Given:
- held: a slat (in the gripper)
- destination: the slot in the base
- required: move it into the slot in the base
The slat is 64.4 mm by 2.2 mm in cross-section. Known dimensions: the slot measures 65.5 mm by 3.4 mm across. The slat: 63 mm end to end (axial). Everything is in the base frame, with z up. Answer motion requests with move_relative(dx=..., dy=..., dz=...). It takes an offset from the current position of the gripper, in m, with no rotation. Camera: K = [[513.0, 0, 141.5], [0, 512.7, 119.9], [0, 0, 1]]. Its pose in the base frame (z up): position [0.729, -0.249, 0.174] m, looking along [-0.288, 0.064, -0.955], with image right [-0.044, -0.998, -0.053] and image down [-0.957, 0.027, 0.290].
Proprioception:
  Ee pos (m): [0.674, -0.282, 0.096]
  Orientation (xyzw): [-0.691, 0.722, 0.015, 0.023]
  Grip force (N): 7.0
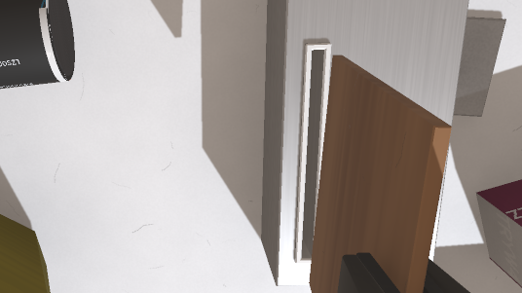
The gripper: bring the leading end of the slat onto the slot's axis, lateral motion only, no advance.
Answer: move_relative(dx=-0.002, dy=-0.001, dz=0.000)
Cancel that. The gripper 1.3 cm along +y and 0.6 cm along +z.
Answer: move_relative(dx=0.000, dy=0.013, dz=0.006)
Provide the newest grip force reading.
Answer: 7.0 N
